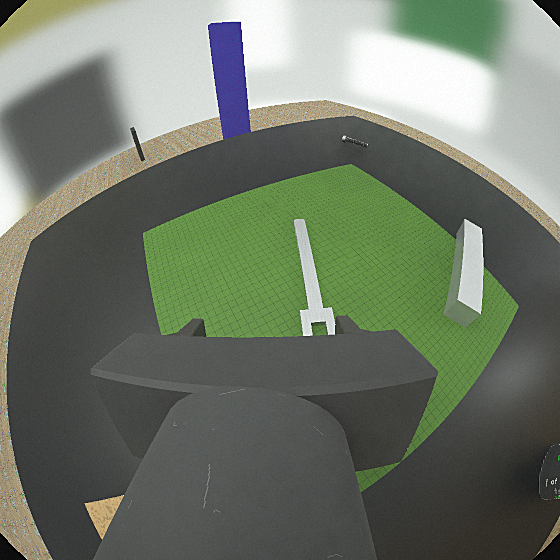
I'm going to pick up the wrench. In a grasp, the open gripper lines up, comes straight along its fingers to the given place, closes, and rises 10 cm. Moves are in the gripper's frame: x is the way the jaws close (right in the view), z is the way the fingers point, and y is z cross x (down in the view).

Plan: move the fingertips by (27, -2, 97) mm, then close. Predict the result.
It's held firmly, and lifts cleanly.

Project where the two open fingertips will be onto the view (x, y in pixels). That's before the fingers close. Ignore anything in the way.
(260, 286) and (340, 284)

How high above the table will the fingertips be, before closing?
11 mm

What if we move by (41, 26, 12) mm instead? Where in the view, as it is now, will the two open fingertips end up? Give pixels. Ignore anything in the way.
(272, 355) and (383, 347)
